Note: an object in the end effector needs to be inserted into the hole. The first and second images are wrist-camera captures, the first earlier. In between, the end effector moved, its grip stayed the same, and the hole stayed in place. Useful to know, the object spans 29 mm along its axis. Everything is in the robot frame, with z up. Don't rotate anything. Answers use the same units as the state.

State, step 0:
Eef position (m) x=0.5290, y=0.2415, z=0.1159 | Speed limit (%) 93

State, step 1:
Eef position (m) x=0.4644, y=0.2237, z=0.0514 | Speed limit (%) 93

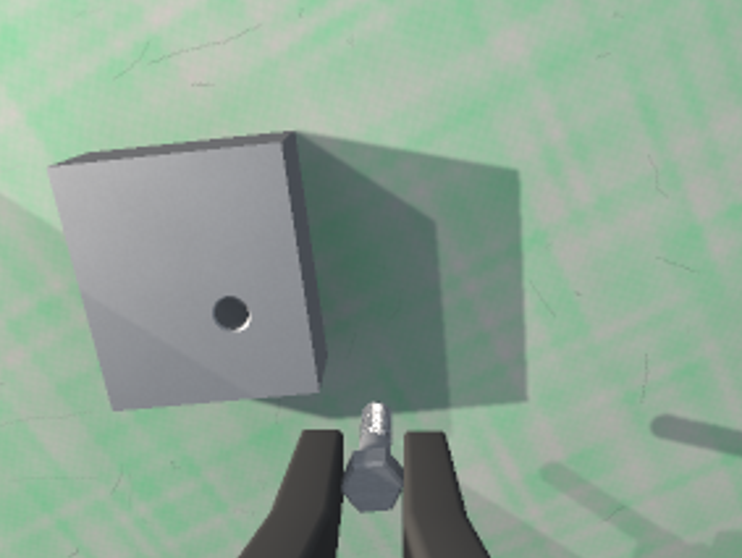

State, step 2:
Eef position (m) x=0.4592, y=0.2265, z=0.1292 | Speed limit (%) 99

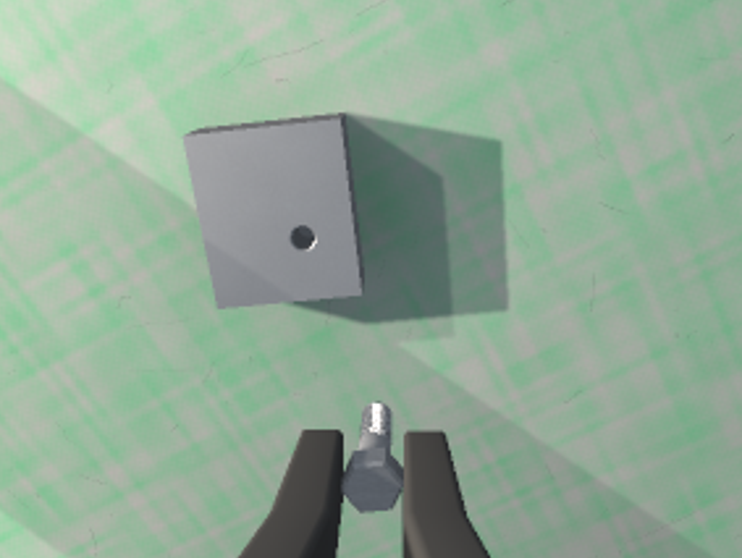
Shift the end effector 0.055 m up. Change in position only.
x=0.0000, y=0.0000, z=0.0550
